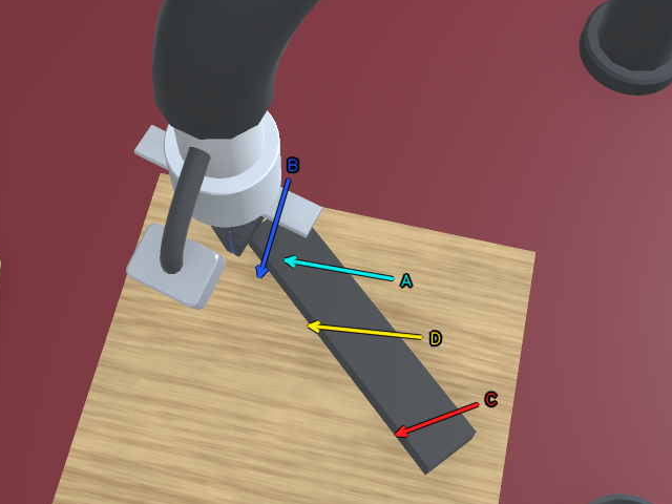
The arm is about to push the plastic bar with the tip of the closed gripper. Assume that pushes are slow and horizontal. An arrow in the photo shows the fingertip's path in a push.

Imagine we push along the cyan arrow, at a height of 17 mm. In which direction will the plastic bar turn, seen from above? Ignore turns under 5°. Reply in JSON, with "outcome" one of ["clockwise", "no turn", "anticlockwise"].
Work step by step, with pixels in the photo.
The push goes from (392, 278) to (286, 260).
In the photo, it goes mostly left.
The center of mass is at (356, 333).
The push's line passes above the center of mass.
Pushing left, above the center of mass, turns it counterclockwise.
Answer: {"outcome": "anticlockwise"}
